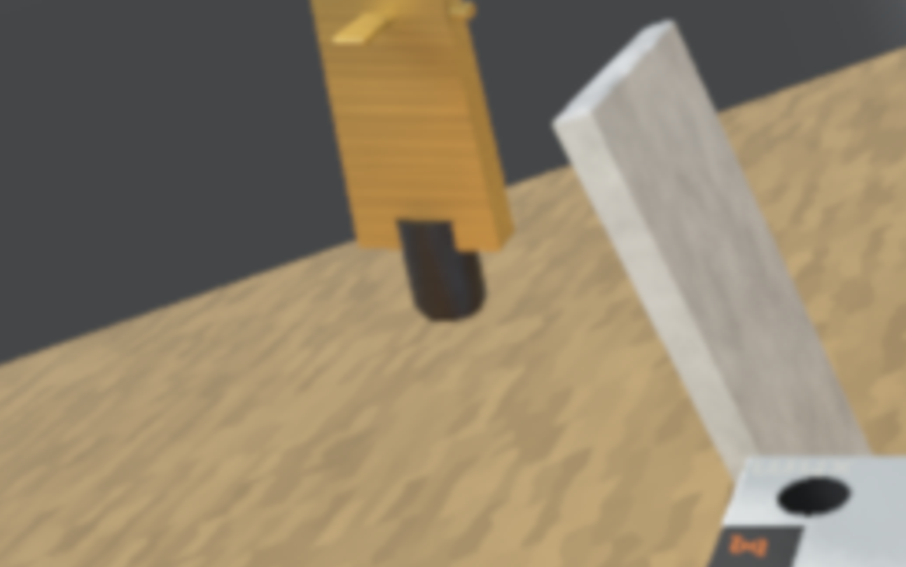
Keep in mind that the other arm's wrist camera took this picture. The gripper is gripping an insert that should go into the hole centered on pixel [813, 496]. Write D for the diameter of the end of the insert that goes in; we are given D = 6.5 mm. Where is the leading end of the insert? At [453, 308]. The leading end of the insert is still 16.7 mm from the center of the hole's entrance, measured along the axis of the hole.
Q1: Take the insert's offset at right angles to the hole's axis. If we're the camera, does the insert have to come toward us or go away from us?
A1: toward us
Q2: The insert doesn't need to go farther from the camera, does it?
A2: No, it doesn't.
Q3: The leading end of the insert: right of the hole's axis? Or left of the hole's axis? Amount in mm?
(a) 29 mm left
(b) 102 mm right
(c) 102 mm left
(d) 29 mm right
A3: a
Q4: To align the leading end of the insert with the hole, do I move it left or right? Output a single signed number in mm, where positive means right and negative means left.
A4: 29
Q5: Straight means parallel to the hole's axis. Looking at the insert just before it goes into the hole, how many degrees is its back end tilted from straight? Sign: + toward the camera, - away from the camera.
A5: +3°
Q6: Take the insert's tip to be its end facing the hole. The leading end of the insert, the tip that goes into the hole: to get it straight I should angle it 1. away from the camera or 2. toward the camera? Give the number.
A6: 2
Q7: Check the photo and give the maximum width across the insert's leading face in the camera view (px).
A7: 62 px
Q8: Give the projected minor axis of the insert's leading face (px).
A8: 26 px
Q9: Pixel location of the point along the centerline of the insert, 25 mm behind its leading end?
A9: [398, 52]
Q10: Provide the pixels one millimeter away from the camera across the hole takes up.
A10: 5.8
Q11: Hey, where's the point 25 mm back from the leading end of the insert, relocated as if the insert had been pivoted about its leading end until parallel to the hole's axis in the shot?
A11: [399, 47]
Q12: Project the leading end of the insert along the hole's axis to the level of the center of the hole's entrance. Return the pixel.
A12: [484, 461]
